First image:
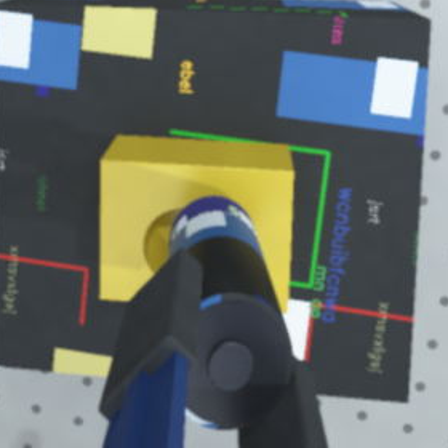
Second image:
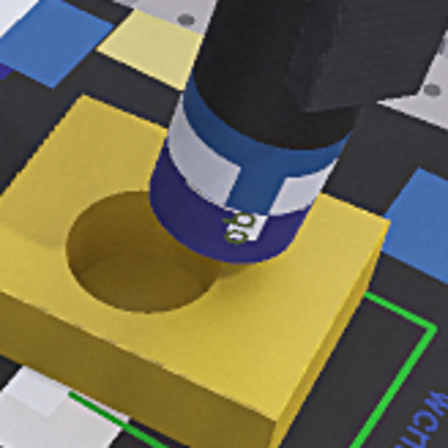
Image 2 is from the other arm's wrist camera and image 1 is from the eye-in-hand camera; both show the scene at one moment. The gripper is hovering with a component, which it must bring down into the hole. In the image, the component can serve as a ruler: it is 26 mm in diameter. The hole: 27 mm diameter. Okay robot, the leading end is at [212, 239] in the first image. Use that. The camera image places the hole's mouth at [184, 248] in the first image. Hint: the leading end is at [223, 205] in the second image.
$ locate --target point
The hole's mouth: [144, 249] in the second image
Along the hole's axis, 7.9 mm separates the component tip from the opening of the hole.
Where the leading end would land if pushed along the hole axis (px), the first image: [214, 223]
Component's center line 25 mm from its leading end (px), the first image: [219, 288]

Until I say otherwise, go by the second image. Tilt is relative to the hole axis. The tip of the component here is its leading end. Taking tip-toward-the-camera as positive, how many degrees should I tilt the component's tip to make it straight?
-5 degrees
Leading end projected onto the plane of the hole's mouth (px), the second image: [217, 236]

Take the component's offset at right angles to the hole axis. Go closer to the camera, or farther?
Closer.

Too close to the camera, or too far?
Too far.
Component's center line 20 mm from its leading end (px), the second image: [263, 116]
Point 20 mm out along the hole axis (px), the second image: [152, 169]
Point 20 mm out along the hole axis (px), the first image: [174, 294]

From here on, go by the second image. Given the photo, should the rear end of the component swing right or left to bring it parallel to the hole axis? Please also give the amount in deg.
Left, 11 degrees

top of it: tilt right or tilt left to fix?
left

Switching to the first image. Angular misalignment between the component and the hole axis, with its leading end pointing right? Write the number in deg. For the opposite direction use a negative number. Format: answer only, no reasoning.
-7

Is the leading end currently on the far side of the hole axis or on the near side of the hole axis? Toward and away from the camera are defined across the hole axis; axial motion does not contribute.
Near side

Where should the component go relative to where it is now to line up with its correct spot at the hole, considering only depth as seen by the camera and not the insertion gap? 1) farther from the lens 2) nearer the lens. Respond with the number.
1
